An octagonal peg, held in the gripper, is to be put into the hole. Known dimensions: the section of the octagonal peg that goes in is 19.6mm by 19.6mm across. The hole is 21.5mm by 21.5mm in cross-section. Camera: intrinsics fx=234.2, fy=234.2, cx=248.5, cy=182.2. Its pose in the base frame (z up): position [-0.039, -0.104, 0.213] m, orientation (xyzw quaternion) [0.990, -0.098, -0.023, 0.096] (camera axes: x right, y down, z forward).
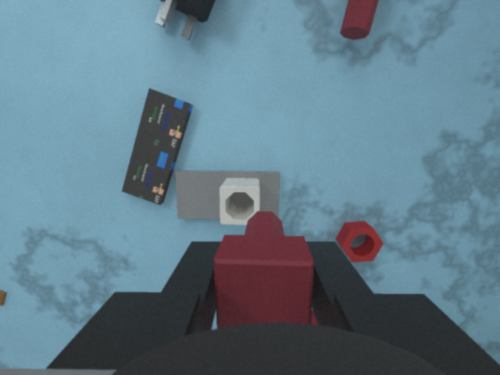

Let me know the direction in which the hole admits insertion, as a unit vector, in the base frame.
[0.00, 0.00, -1.00]
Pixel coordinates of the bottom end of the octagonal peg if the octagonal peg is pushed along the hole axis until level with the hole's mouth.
(262, 206)
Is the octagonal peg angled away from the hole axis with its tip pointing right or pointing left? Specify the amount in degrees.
Right, 2.7 degrees
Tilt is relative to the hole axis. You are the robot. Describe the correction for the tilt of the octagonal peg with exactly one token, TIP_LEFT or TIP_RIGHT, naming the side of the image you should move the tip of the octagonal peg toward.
TIP_LEFT
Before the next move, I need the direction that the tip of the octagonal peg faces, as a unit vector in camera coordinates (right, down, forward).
[0.07, -0.18, 0.98]
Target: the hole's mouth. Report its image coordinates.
(239, 206)
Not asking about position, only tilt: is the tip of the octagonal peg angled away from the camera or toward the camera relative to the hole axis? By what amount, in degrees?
Away, 0.5 degrees
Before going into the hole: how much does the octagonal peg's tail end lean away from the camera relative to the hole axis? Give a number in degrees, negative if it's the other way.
-0.5
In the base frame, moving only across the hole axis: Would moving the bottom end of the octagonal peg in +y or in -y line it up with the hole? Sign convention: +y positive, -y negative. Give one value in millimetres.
3.5
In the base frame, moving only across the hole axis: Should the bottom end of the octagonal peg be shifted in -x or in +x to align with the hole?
-x
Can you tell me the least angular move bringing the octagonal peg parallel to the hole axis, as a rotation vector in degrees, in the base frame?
[1, 2, 0]
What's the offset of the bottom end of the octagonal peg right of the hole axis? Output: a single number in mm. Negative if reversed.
17.2
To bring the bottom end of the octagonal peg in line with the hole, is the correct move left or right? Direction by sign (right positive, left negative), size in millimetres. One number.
-17.2
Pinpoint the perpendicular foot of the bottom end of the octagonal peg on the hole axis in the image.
(234, 227)
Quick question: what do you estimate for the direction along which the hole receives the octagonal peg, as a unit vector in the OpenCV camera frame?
[0.03, -0.20, 0.98]
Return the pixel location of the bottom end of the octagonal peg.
(264, 227)
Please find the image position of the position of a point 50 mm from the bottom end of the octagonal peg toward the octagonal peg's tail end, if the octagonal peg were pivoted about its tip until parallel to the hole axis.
(269, 279)
